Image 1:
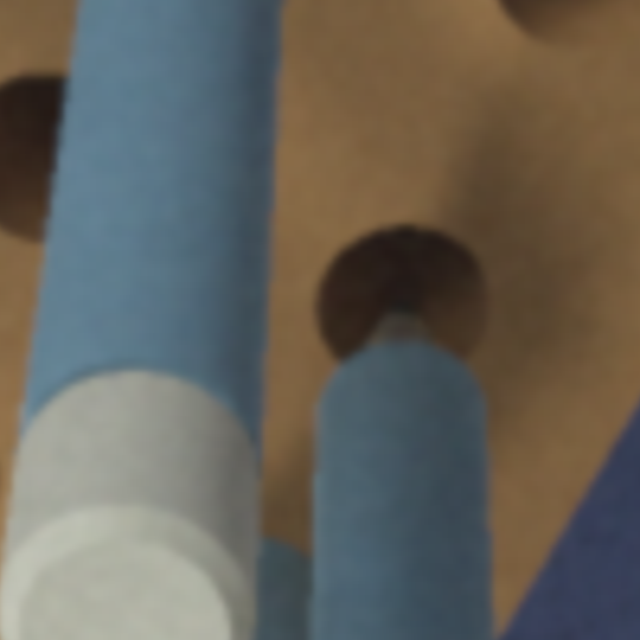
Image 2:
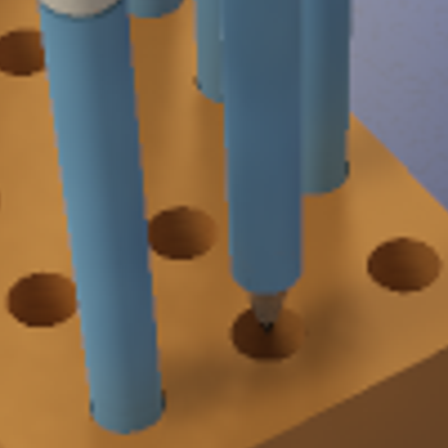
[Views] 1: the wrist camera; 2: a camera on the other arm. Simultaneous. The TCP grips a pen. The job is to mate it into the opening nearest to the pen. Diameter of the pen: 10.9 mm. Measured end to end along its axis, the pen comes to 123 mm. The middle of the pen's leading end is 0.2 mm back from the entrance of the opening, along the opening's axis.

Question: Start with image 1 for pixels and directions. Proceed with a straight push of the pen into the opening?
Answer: Yes. It's lined up and straight, so guide it straight in.
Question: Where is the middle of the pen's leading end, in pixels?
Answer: (400, 307)
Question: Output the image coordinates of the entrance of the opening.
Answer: (402, 307)
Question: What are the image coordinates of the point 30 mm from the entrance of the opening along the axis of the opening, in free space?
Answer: (404, 559)
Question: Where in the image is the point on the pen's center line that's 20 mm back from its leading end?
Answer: (401, 470)
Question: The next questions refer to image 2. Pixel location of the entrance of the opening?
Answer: (268, 333)
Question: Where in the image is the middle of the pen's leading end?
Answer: (267, 331)
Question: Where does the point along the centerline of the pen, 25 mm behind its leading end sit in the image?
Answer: (265, 211)
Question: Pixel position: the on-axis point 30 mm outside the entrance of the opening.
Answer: (265, 187)
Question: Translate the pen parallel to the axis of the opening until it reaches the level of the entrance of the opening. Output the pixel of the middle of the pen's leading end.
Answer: (267, 332)
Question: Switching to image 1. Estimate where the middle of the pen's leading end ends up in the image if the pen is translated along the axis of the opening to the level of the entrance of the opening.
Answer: (400, 306)
